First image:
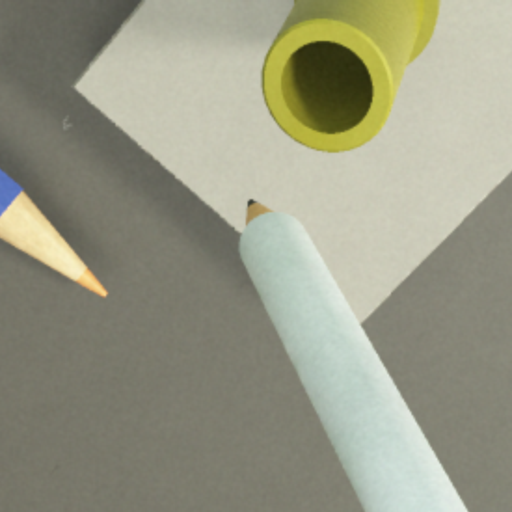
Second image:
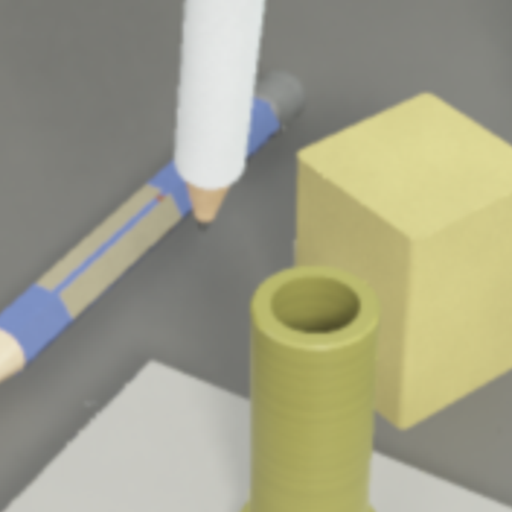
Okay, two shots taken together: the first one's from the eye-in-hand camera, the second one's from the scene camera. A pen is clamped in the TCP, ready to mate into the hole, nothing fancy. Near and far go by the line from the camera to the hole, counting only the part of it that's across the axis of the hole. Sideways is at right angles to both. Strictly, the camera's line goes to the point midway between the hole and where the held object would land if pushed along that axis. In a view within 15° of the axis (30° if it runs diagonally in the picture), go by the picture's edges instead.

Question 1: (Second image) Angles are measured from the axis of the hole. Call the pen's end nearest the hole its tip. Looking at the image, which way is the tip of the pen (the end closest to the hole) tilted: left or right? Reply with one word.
left
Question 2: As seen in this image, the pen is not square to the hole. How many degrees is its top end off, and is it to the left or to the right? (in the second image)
4 degrees, to the right
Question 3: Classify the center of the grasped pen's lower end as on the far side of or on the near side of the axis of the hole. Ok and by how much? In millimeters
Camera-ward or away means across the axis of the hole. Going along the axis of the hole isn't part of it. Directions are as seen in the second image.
far side, 6 mm
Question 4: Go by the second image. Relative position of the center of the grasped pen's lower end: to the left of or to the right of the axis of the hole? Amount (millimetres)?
left, 14 mm
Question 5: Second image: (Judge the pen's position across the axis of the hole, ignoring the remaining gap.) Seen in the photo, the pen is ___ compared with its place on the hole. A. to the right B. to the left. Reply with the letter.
B
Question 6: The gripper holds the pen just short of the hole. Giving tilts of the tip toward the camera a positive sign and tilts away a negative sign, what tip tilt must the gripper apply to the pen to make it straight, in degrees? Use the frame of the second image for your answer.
+19°
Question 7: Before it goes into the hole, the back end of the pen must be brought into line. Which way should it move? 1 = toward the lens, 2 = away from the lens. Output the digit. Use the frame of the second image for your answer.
2
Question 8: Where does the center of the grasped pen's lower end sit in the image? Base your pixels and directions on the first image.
(251, 202)
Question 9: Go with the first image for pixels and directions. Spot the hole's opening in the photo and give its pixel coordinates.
(327, 87)
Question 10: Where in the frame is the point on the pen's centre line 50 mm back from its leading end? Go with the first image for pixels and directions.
(336, 363)
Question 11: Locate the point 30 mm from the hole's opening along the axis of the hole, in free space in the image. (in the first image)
(290, 167)
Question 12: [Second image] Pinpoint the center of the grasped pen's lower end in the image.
(203, 229)
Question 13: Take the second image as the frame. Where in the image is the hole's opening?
(315, 304)
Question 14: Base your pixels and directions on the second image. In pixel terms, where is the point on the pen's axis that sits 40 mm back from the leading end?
(222, 28)
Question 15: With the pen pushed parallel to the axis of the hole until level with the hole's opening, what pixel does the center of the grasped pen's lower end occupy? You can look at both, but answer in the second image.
(203, 271)
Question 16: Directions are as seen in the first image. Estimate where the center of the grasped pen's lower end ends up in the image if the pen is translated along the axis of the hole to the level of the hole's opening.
(259, 184)
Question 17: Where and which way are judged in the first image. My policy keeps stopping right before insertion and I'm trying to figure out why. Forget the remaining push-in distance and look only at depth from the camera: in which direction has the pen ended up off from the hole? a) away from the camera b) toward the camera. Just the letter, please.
a
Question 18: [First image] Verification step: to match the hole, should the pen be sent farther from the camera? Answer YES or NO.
NO
